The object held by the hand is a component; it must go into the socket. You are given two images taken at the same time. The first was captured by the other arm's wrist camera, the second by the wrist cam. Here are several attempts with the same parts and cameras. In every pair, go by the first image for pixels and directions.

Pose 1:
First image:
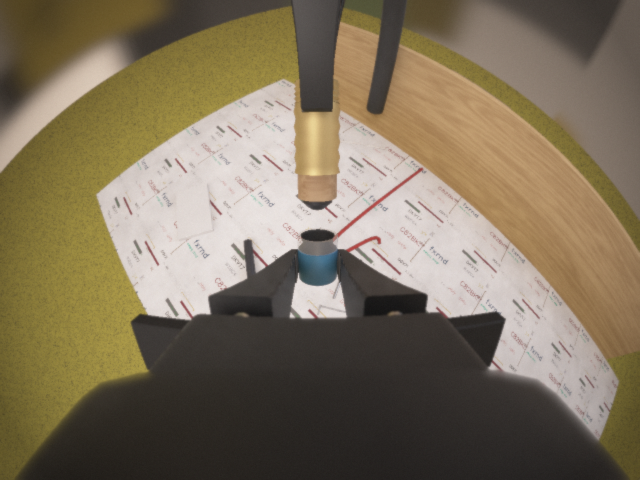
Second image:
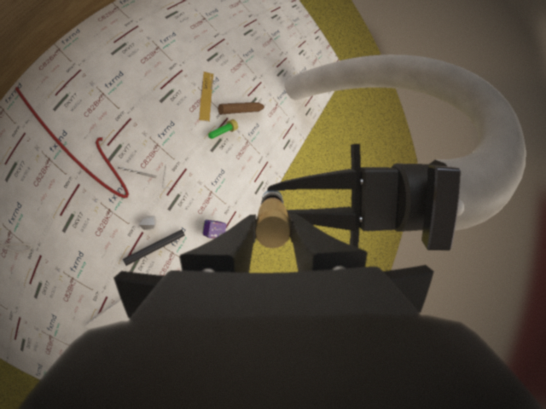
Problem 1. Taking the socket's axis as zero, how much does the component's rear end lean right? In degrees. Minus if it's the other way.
0
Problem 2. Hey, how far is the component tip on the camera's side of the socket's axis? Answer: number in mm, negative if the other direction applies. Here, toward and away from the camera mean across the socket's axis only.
0.0
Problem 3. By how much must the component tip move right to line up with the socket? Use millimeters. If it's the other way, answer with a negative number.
0.0
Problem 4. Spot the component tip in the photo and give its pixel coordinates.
(317, 208)
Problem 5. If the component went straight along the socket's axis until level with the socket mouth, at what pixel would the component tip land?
(317, 234)
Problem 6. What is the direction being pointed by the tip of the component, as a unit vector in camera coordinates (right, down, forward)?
[0.00, 0.93, 0.37]

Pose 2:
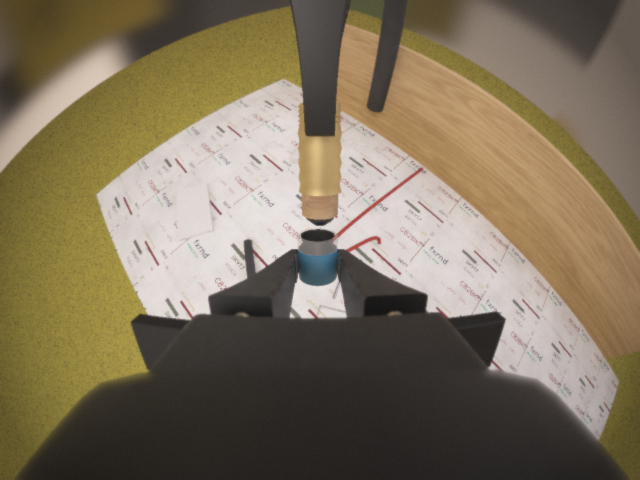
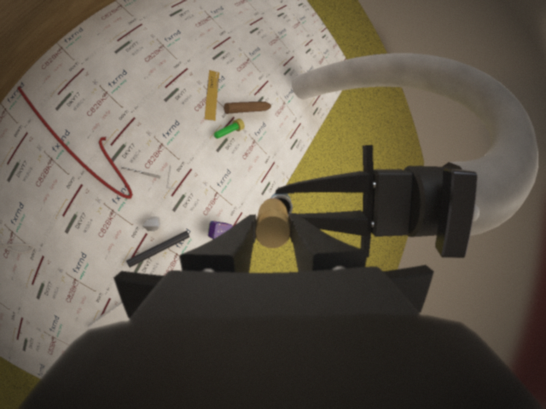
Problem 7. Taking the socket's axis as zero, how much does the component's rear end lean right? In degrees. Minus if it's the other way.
0
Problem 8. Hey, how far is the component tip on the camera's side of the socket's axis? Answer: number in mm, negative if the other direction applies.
-6.6
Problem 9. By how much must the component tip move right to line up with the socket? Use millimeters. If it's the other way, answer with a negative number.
-1.3
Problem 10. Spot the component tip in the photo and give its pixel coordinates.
(320, 224)
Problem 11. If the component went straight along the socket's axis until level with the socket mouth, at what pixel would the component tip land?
(320, 230)
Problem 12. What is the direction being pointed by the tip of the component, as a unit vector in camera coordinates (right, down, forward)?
[0.00, 0.92, 0.40]

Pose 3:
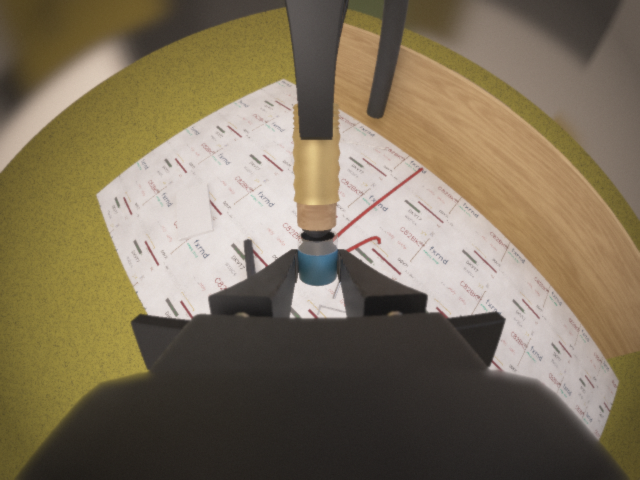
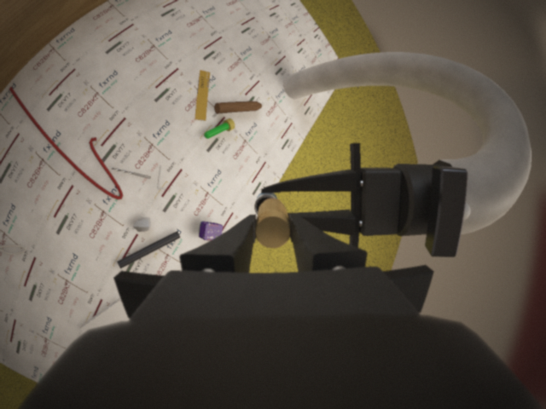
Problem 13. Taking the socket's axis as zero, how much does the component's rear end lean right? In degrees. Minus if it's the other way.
0
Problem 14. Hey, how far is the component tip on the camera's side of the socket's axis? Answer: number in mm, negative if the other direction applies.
4.9
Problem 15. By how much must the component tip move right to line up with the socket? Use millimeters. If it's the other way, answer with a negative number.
0.3
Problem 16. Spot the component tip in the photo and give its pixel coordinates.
(316, 235)
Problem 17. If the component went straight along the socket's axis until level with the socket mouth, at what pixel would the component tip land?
(316, 238)
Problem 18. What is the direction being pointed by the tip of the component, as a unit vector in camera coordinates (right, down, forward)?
[0.00, 0.93, 0.37]
